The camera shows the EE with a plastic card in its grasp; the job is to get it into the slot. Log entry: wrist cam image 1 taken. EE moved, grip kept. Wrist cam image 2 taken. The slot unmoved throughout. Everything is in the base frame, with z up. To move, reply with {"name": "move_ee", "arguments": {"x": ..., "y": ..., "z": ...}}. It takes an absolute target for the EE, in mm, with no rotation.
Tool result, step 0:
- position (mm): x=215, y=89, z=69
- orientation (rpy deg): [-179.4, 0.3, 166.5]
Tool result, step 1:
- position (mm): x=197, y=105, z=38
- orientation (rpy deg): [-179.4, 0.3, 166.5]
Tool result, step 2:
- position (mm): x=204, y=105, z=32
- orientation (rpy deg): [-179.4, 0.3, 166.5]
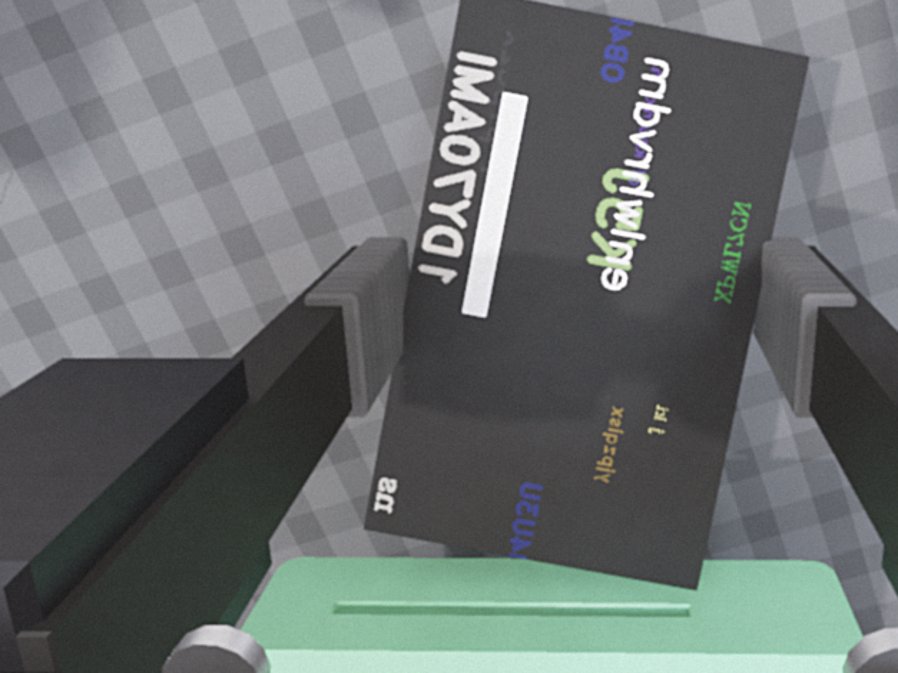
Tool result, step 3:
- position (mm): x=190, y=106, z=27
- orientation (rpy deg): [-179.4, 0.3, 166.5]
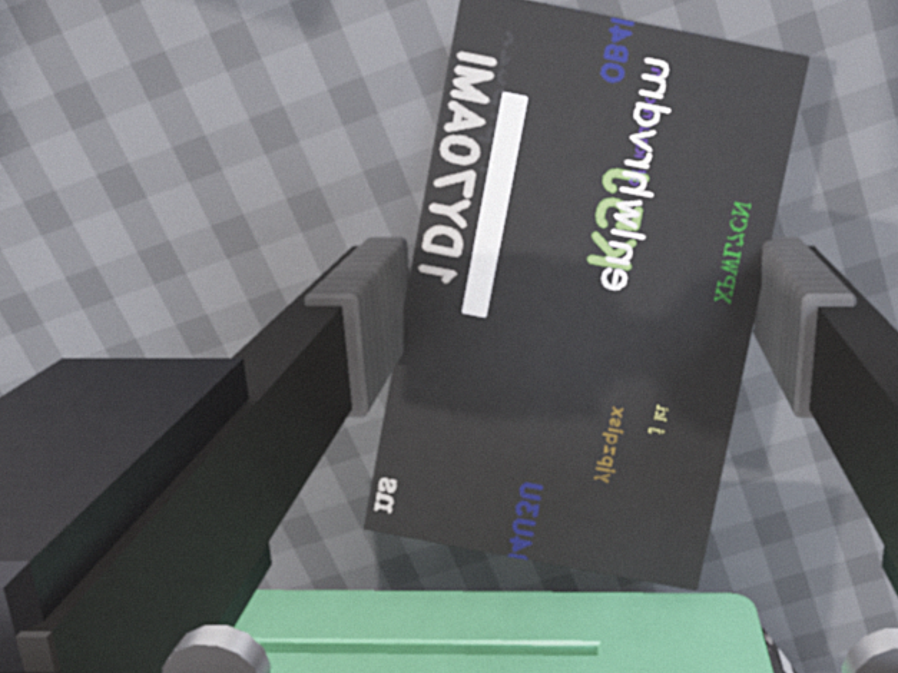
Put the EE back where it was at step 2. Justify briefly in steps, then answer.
Now at x=190, y=106, z=27
Move by x=14, y=-1, z=5
x: 190 + 14 = 204
y: 106 - 1 = 105
z: 27 + 5 = 32
Answer: {"name": "move_ee", "arguments": {"x": 204, "y": 105, "z": 32}}
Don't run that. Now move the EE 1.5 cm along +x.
{"name": "move_ee", "arguments": {"x": 205, "y": 106, "z": 27}}
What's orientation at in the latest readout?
[-179.4, 0.3, 166.5]
